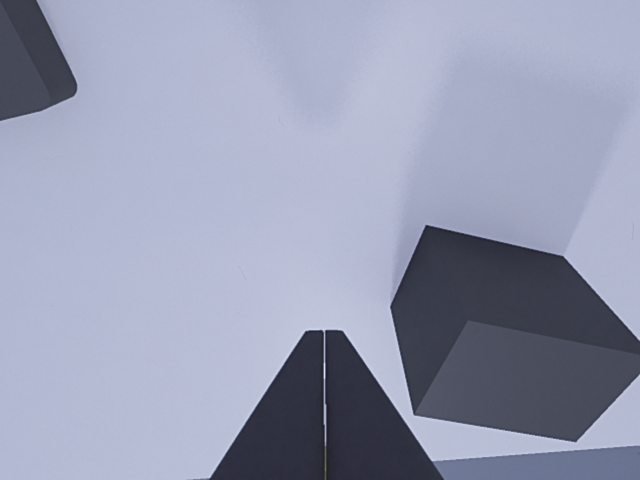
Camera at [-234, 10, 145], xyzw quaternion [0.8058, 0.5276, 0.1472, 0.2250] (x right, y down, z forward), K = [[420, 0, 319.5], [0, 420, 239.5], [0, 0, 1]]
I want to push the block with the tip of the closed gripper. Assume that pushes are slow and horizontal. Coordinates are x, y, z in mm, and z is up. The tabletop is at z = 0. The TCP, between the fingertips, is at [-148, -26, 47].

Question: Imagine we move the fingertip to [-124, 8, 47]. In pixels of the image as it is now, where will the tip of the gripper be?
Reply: [448, 352]

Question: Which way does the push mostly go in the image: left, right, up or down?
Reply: right

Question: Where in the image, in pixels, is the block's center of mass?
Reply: [496, 327]

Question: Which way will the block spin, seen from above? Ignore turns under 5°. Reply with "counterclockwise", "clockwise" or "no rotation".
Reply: no rotation

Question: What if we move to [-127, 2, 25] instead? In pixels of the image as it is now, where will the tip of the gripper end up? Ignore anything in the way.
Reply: [416, 305]

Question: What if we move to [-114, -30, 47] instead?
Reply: [352, 400]

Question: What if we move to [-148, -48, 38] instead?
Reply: [264, 332]

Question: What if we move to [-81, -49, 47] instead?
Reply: [338, 462]

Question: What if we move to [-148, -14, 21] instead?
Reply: [352, 272]
